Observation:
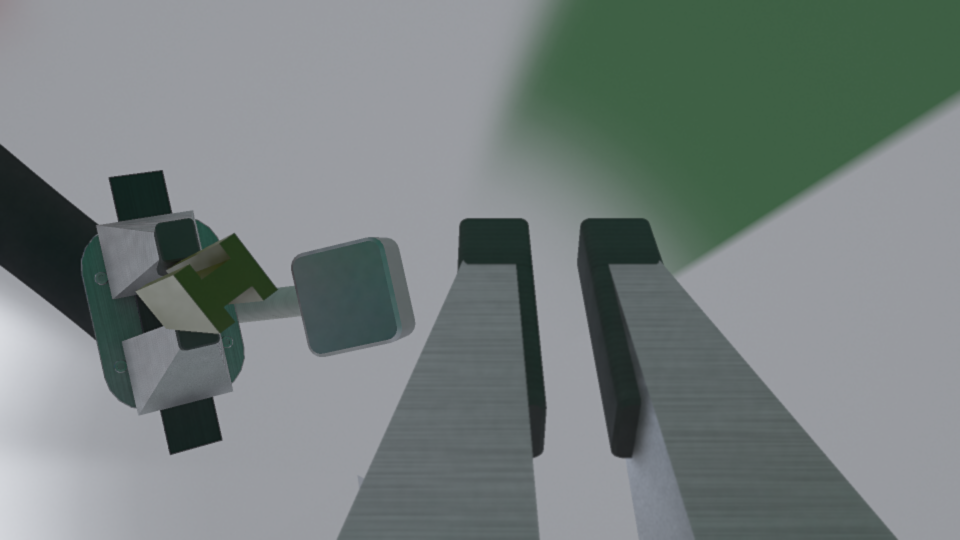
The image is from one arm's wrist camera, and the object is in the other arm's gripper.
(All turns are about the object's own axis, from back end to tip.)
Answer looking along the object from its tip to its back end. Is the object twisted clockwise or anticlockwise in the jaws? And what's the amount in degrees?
26 degrees anticlockwise
